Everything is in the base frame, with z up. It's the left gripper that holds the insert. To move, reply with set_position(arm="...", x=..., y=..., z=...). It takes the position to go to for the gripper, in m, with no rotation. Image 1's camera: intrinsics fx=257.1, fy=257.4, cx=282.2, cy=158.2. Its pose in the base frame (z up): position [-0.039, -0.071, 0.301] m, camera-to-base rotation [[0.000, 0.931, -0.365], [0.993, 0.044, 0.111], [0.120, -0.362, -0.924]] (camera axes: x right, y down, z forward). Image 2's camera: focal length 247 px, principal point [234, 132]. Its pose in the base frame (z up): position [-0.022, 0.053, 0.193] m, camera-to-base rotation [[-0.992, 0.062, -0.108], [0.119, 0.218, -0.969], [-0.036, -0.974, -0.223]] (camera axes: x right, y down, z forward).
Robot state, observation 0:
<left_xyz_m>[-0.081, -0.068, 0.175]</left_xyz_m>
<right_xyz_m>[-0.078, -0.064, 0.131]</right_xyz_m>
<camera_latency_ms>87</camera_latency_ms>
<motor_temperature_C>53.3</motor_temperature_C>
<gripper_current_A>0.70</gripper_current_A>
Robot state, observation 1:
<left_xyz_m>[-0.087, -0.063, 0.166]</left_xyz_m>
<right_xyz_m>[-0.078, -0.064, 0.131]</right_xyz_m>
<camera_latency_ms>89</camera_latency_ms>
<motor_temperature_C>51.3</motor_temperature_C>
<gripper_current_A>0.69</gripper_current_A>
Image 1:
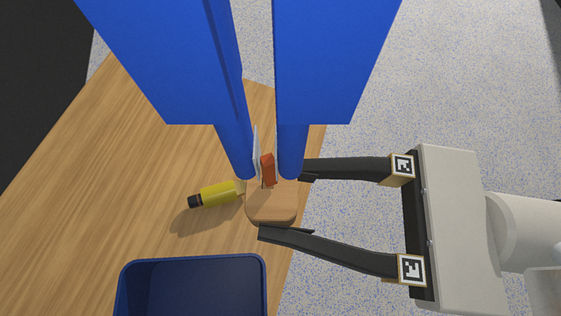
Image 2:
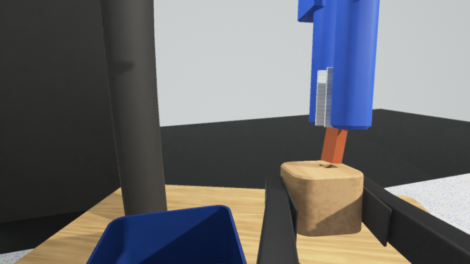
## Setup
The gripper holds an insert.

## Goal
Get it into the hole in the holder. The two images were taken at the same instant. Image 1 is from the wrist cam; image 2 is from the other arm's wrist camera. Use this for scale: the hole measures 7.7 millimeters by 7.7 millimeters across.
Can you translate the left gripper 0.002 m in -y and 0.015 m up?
set_position(arm="left", x=-0.087, y=-0.065, z=0.181)
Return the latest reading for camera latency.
89 ms
